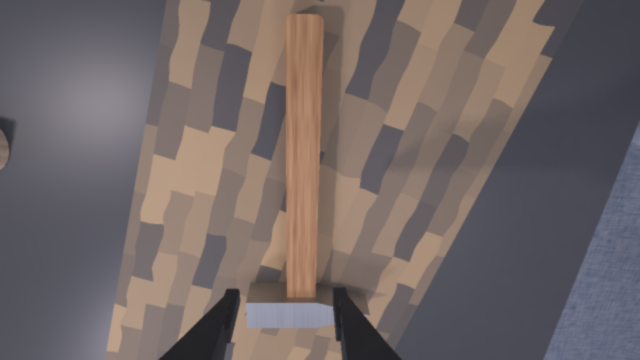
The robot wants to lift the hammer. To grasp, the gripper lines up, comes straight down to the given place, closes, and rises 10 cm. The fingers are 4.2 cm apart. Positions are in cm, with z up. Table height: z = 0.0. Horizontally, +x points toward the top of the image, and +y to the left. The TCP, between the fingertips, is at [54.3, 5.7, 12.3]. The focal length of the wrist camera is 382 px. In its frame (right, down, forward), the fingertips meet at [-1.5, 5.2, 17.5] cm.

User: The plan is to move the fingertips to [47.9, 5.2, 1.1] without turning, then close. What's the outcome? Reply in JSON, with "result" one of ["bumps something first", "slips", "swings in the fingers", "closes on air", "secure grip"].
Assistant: {"result": "secure grip"}

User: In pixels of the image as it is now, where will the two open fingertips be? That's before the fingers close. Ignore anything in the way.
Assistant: [275, 266] and [328, 266]
